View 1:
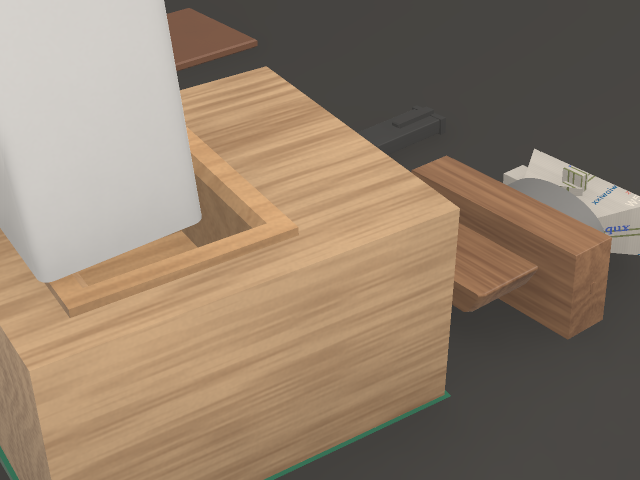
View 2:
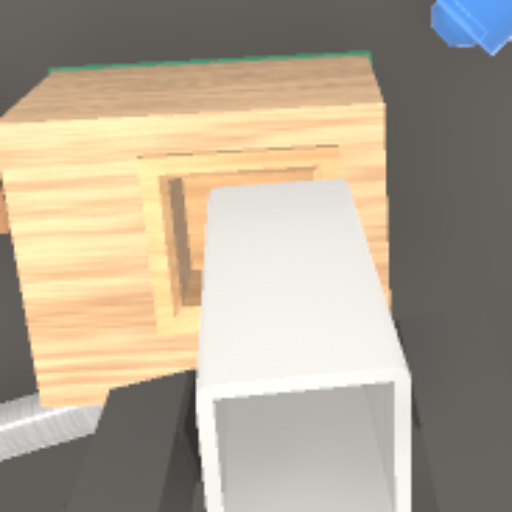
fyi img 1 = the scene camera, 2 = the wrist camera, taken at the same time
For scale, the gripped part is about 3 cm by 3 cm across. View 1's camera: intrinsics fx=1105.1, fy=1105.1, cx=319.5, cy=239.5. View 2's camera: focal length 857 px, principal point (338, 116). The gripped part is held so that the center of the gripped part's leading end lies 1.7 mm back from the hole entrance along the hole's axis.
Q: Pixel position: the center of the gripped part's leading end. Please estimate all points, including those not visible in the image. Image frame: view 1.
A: (92, 212)
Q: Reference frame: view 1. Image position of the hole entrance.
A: (135, 207)
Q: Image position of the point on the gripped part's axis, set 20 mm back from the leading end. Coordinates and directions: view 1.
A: (68, 112)
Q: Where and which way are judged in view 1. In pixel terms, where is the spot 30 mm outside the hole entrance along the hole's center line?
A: (117, 55)
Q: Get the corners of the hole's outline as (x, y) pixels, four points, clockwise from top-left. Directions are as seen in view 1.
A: (21, 193), (174, 147), (253, 221), (88, 279)
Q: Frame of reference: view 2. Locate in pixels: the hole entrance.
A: (245, 244)
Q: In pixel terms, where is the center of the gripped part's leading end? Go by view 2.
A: (282, 245)
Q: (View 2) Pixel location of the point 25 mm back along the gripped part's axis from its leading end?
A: (289, 306)
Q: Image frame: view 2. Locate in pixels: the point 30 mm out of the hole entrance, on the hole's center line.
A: (236, 314)
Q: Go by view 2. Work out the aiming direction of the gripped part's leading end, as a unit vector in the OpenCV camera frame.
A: [-0.12, -0.32, 0.94]
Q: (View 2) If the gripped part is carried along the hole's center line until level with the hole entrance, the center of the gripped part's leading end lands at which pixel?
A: (282, 242)
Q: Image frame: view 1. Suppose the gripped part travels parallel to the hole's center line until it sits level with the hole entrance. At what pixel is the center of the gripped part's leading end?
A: (93, 220)
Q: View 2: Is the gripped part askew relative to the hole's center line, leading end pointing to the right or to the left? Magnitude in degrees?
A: 4° left
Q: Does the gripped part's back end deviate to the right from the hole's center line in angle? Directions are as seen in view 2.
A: yes
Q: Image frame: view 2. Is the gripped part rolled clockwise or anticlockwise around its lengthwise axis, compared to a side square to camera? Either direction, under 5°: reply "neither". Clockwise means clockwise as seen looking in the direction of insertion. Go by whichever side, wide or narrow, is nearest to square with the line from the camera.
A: neither
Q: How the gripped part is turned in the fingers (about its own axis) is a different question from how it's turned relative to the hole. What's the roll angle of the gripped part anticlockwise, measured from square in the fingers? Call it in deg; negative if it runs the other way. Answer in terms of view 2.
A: -12
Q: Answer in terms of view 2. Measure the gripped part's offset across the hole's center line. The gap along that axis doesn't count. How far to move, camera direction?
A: 1.1 mm away from the camera.
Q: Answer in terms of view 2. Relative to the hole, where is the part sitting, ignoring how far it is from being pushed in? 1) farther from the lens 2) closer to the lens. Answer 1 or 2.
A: 2
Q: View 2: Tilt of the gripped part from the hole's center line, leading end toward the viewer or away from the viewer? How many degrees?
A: 1° toward
